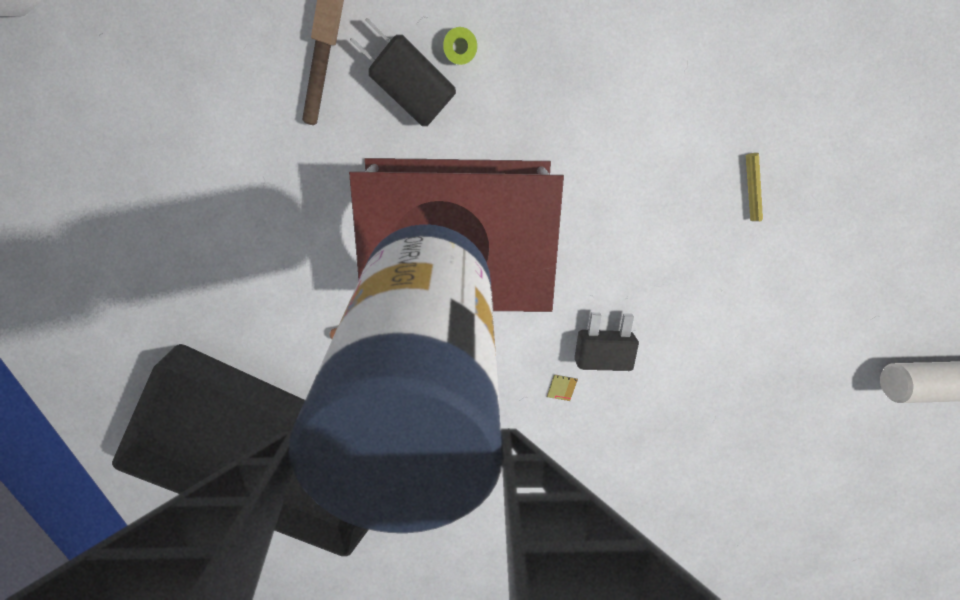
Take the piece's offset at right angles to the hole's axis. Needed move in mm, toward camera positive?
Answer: -9.9 mm
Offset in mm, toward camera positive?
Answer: 9.9 mm
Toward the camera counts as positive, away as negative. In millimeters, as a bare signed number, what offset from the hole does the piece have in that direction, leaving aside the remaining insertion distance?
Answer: 9.9
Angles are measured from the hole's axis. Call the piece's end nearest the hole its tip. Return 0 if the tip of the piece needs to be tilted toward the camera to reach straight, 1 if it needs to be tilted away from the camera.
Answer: 1
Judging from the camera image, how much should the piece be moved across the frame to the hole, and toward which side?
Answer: 3.3 mm toward the right
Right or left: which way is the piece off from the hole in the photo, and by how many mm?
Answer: Left, 3.3 mm
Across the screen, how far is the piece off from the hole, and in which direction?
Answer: 3.3 mm to the left
